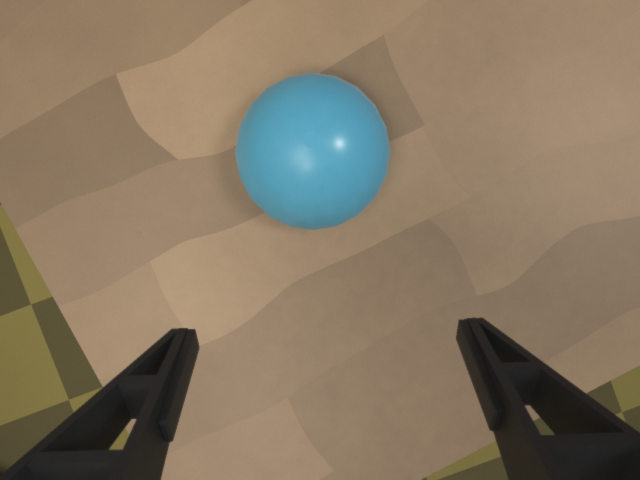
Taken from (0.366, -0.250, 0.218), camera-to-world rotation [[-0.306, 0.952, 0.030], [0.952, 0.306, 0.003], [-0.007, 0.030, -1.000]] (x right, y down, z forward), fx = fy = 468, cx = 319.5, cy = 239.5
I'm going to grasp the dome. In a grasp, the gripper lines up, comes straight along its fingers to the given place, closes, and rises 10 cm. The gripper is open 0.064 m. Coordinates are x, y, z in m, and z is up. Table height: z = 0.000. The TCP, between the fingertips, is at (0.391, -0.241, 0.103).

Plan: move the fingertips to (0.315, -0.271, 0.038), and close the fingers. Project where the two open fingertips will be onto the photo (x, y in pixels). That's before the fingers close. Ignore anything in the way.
(227, 84) and (394, 78)

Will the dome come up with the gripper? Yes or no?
No
